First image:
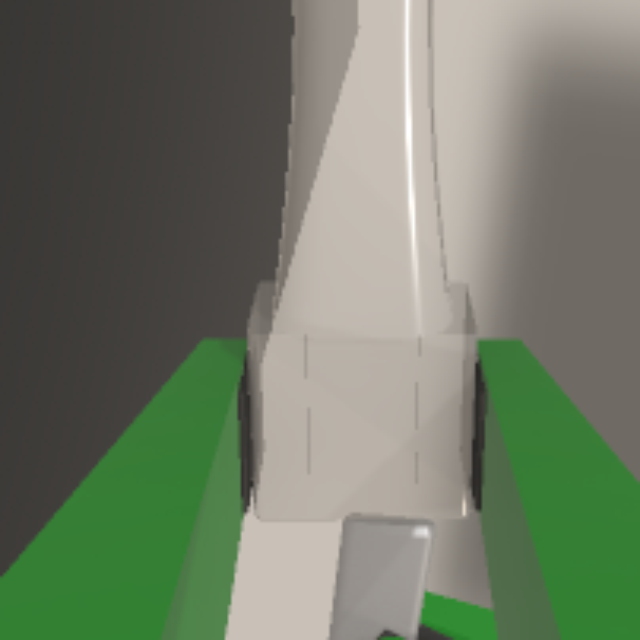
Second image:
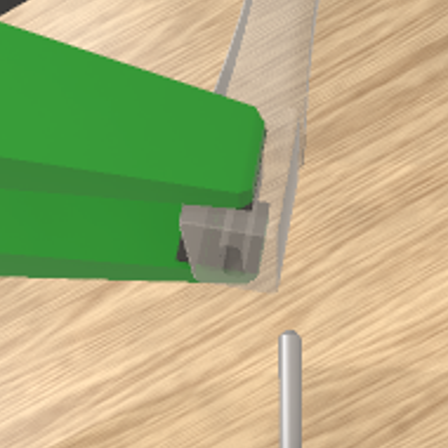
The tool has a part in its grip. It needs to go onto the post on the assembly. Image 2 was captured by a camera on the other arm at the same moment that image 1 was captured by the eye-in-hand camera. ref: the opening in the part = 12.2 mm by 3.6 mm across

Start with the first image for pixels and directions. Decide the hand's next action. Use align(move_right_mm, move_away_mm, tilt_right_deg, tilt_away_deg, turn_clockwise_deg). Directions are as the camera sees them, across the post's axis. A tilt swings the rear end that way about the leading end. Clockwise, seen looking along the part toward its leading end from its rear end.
align(3.9, 9.7, 7, -9, 0)
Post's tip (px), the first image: (390,520)
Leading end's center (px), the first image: (362,484)
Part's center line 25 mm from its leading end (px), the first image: (362,277)
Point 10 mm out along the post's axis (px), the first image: (399,458)
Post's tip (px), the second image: (289,337)
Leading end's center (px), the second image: (231,261)
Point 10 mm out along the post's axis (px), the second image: (289,274)
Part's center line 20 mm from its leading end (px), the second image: (253,151)
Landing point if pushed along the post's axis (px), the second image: (231,344)
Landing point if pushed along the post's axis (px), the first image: (350,571)

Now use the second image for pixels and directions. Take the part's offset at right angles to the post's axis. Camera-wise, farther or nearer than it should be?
Farther

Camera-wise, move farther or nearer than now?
Nearer
